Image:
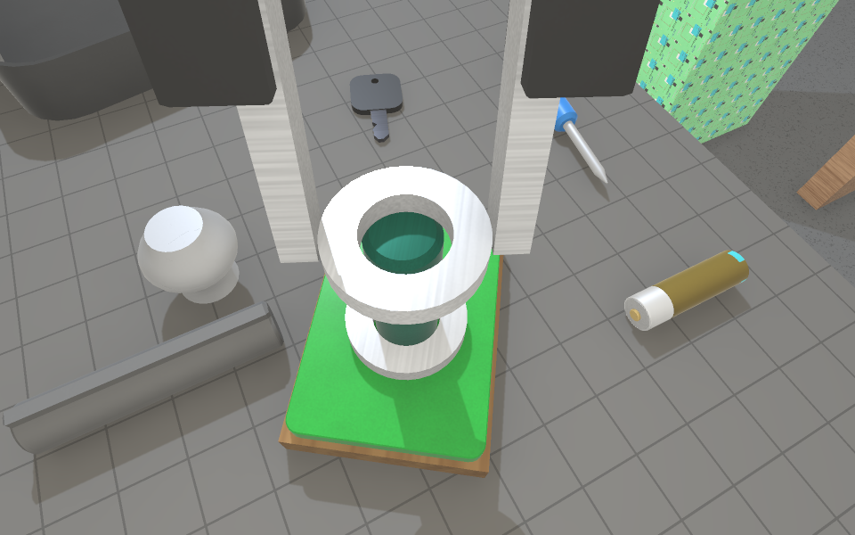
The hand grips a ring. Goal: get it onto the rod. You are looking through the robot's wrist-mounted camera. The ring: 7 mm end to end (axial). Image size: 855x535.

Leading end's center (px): (406, 248)
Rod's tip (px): (402, 231)
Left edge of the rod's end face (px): (368, 232)
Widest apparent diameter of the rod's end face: 68 px
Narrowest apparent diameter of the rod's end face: 56 px
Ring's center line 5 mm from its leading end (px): (405, 237)
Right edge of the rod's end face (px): (436, 229)
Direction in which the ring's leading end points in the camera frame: [-0.02, 0.51, 0.86]
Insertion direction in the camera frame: [-0.02, 0.51, 0.86]

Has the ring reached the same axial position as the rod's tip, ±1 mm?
Yes
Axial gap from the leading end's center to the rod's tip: 0.1 mm
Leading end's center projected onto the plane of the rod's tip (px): (406, 249)
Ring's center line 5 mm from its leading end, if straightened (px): (405, 237)

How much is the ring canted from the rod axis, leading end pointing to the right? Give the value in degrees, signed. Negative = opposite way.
0

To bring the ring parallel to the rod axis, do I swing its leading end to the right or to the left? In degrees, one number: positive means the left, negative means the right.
0

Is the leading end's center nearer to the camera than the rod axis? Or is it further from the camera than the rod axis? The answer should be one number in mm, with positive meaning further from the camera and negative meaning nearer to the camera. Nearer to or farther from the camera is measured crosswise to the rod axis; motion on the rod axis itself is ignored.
-5.5

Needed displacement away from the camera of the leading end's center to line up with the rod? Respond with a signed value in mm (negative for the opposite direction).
5.5

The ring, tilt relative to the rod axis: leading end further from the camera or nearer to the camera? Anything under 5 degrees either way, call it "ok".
ok
